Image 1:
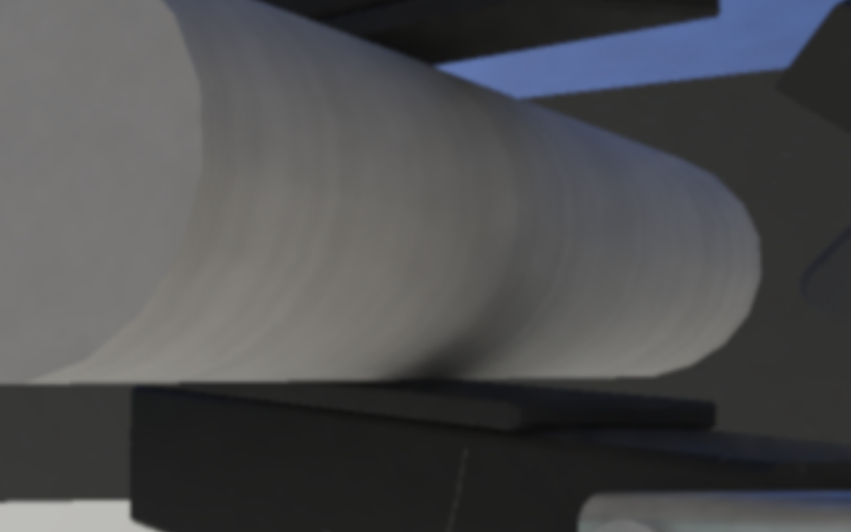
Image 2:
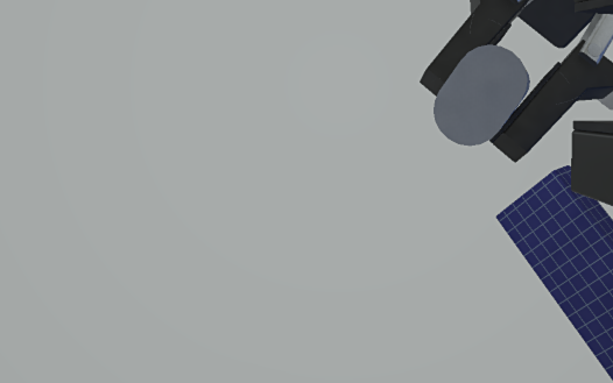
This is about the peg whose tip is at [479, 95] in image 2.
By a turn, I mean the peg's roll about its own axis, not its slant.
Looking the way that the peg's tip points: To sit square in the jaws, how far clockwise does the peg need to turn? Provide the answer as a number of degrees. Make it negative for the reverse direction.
-5.3
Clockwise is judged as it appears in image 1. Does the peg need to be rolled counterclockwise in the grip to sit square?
yes
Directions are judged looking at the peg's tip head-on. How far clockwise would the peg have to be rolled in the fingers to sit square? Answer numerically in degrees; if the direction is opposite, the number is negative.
5.3
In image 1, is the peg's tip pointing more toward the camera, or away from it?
away
